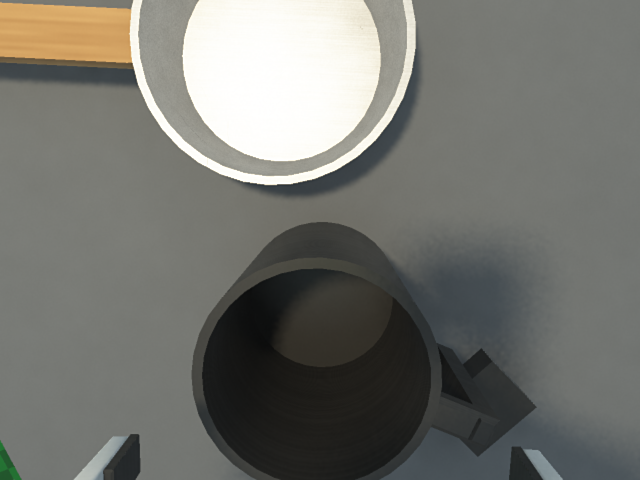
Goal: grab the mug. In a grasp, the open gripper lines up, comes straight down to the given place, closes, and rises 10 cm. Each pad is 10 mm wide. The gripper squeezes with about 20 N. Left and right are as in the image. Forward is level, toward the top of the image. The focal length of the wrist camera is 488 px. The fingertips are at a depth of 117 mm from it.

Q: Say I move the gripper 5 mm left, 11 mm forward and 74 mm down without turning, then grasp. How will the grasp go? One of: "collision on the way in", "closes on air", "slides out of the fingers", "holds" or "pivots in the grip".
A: holds

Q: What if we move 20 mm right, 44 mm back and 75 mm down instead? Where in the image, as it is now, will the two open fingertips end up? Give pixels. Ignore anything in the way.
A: [267, 446] and [486, 453]
